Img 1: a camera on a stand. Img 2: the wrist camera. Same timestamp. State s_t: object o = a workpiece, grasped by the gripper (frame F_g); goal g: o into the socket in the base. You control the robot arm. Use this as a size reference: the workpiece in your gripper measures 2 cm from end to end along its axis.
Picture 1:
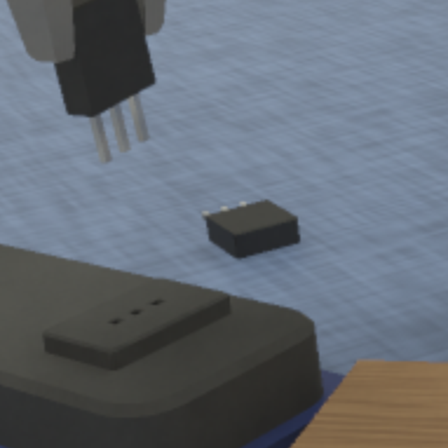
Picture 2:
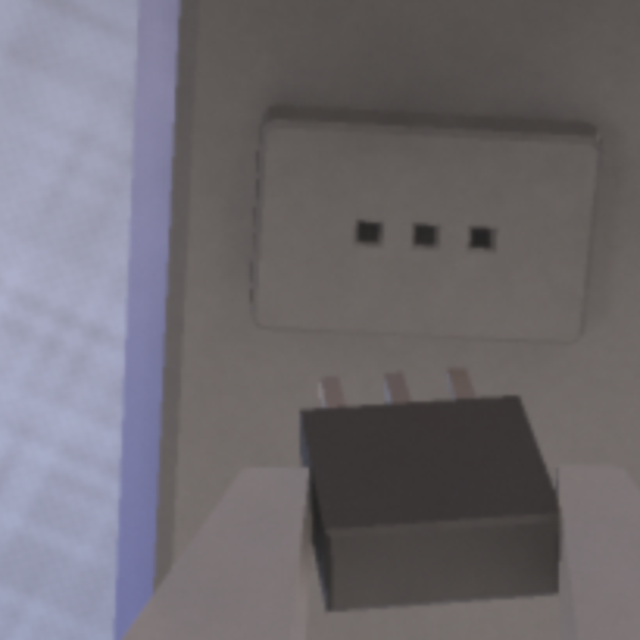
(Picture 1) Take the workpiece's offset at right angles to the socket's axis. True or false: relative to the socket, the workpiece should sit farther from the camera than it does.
False
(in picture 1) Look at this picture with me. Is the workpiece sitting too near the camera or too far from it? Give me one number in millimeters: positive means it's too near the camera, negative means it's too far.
-2 mm
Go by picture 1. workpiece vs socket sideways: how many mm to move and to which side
2 mm, left
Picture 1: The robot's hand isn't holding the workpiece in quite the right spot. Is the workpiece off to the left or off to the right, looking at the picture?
It's off to the right.
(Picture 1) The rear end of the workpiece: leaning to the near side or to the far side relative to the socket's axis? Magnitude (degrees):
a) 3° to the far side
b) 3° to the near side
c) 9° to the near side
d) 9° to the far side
b
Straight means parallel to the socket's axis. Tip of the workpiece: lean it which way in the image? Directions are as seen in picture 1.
Left
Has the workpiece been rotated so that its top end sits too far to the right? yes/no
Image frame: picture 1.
no
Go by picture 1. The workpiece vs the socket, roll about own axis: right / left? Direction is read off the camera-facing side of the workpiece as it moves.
Right
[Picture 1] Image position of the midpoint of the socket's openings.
(136, 311)
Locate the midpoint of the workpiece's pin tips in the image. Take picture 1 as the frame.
(125, 150)
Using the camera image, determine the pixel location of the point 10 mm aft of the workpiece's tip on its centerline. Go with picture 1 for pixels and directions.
(106, 74)
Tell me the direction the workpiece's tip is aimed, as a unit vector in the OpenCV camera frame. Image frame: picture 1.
[0.17, 0.87, 0.47]
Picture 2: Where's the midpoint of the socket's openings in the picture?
(425, 236)
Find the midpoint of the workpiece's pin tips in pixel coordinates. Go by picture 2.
(393, 381)
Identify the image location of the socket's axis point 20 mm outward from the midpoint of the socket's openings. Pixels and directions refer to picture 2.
(442, 380)
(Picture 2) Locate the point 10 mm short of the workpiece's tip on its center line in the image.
(417, 468)
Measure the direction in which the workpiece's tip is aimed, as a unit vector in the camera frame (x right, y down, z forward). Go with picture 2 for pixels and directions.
[-0.14, -0.36, 0.92]
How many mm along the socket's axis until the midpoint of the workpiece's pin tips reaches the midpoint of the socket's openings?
21 mm
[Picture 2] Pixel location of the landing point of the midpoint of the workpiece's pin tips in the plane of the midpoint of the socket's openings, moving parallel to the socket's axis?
(381, 233)
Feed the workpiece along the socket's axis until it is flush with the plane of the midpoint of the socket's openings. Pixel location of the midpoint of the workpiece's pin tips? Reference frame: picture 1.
(152, 304)
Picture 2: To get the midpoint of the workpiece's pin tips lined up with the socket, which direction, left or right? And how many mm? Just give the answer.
3 mm right
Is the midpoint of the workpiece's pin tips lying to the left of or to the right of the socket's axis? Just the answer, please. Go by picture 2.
Left
